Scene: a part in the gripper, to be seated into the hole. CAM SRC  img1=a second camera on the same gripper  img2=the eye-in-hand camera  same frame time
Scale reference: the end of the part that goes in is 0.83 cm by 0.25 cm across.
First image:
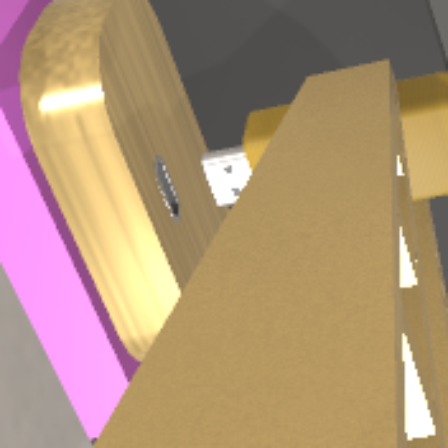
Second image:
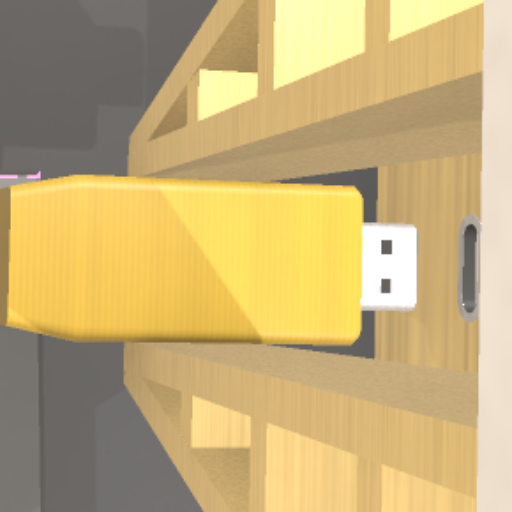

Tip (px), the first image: [210, 180]
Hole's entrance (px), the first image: [167, 189]
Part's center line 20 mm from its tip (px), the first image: [353, 151]
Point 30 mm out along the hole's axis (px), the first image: [382, 145]
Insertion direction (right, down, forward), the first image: [-0.97, 0.22, 0.13]
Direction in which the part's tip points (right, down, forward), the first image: [-0.97, 0.21, 0.13]
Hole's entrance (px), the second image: [470, 268]
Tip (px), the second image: [412, 267]
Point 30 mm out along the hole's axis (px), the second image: [171, 260]
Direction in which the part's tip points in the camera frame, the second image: [0.97, 0.03, 0.22]
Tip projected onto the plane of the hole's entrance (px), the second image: [470, 269]
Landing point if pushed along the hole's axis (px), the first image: [167, 189]

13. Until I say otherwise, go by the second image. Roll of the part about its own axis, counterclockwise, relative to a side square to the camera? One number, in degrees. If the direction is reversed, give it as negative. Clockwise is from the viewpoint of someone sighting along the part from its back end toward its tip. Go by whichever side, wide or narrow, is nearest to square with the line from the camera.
+0.7

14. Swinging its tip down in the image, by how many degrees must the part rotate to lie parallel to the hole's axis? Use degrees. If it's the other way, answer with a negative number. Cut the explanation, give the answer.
-0.1

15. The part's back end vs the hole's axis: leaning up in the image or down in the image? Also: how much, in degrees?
0.1° up

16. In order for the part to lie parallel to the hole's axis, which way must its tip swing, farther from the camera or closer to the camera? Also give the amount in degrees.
0.0°
